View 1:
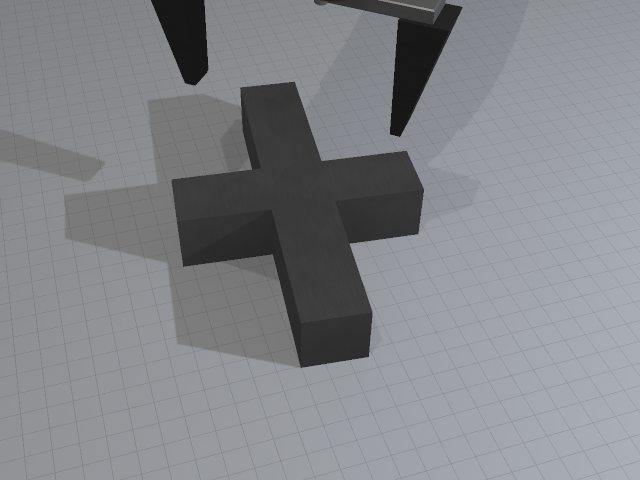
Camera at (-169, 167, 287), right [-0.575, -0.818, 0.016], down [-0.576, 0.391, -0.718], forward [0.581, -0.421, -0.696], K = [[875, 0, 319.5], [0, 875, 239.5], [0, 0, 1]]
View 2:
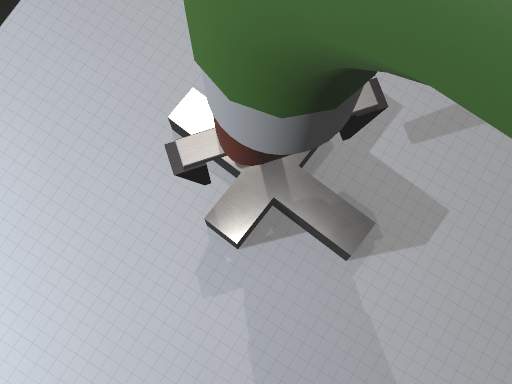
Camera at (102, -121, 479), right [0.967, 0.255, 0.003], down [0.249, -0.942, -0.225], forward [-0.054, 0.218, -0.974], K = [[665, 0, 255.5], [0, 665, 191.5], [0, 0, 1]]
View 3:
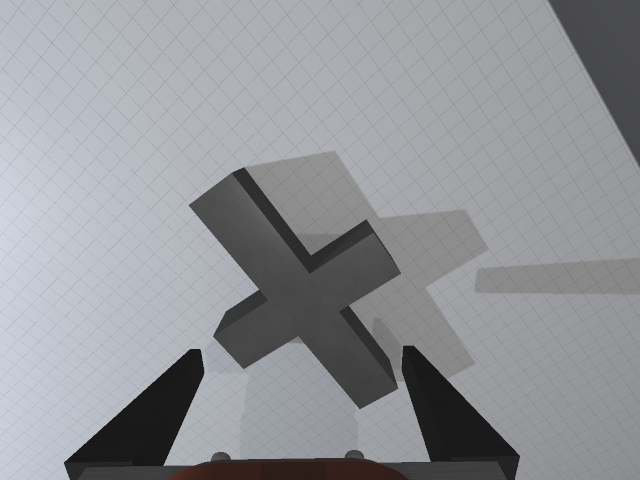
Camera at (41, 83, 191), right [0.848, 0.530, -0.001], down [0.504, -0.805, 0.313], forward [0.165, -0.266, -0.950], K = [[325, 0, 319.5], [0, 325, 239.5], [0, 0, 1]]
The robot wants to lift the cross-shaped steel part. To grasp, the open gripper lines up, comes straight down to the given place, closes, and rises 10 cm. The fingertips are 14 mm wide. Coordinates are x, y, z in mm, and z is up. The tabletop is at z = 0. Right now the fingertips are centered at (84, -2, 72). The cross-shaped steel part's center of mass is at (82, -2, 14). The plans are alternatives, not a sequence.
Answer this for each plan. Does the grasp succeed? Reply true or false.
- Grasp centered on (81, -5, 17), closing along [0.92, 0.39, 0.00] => true
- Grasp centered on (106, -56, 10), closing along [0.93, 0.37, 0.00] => false
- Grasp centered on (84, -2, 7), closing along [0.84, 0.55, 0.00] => true
